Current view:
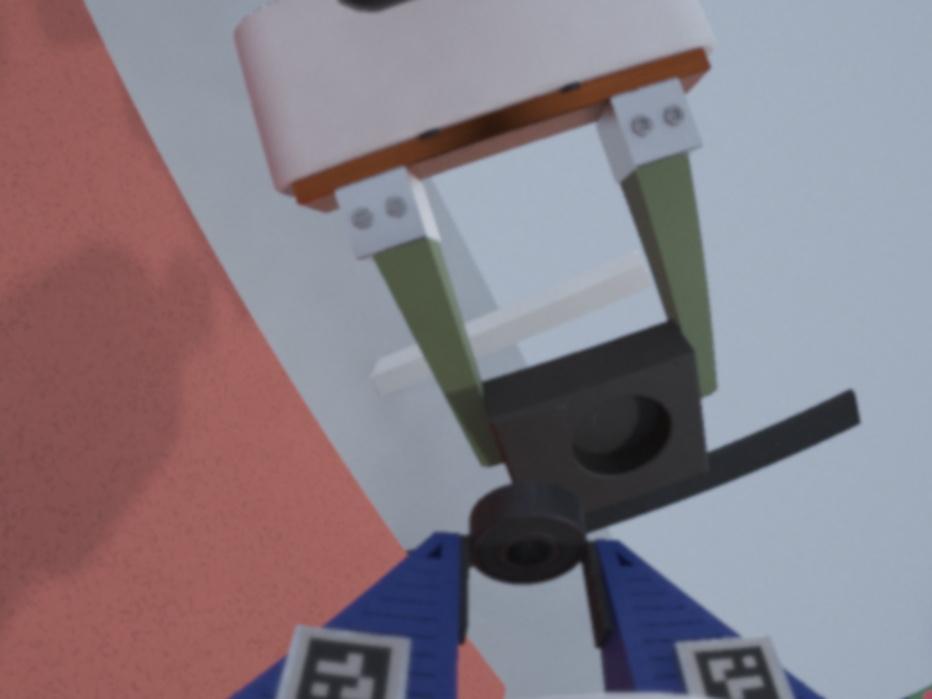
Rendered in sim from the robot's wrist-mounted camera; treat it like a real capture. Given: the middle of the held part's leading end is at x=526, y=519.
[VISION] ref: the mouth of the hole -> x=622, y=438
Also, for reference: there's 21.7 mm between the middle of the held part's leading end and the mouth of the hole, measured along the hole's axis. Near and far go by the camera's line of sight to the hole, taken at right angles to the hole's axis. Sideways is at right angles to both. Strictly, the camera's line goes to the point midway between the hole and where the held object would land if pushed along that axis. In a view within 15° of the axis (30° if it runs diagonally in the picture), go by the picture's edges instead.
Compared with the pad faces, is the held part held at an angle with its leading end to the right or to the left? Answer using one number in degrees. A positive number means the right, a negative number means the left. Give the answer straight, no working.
-1

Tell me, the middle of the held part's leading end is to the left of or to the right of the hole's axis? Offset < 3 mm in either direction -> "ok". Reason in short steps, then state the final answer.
Leading end at x=526, y=519, hole at x=622, y=438
Gap along the axis ≈ 21.7 mm
Pushed straight in, it lands at x=512, y=449
Its miss has a component of 108.5 px to the left
Scale that way ≈ 4.45 px/mm
Offset = 108.5 / 4.45 = 24.4 mm
Answer: left

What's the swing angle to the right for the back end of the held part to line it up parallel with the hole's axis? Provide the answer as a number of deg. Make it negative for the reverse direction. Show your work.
Leading end at x=526, y=519
10 mm back along its center line: x=529, y=559
If it were straight, that would be at x=533, y=557
The difference has a component of 4.4 px to the left
At about 5.38 px/mm, that's 4.4 / 5.38 = 0.8 mm
Its back end leans asin(0.8 / 10) = 5° that way, so its leading end points to the right
Answer: 5
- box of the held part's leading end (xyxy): [469, 480, 582, 553]
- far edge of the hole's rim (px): x=630, y=473
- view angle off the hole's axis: 43°
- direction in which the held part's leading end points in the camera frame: [0.06, -0.46, 0.89]
